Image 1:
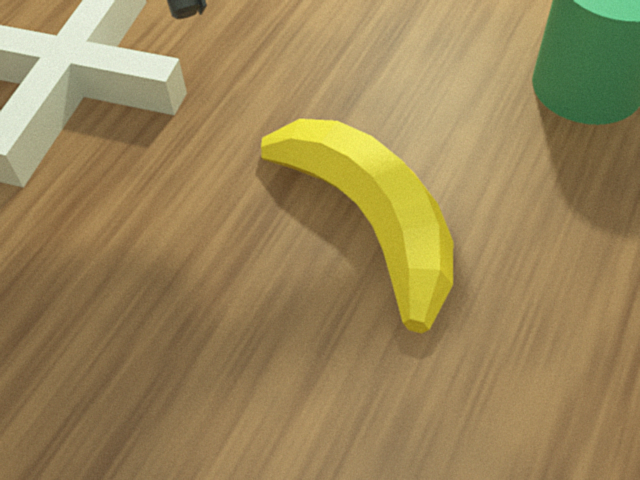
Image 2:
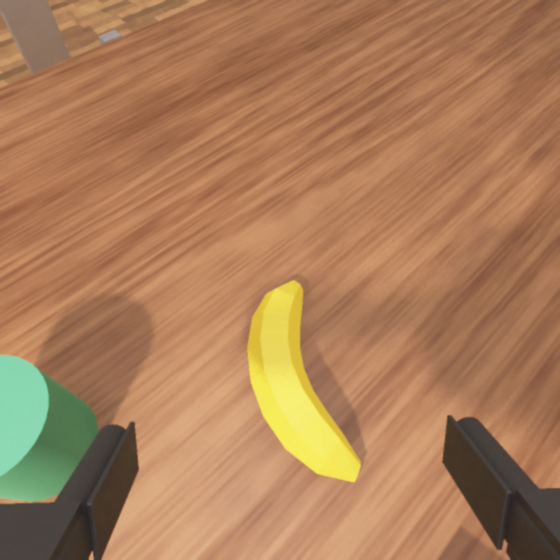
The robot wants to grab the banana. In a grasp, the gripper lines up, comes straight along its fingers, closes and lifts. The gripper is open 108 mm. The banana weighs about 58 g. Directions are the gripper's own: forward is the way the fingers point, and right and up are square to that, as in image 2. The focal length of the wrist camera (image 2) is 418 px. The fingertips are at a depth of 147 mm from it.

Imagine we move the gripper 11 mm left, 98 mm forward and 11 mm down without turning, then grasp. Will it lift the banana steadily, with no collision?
Yes.

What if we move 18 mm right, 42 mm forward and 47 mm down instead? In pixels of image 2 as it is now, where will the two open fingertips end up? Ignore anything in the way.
[210, 476] and [435, 470]

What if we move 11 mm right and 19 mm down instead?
[172, 491] and [468, 483]

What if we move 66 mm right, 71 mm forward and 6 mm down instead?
[305, 366] and [508, 363]

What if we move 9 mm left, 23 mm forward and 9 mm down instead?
[131, 430] and [396, 424]
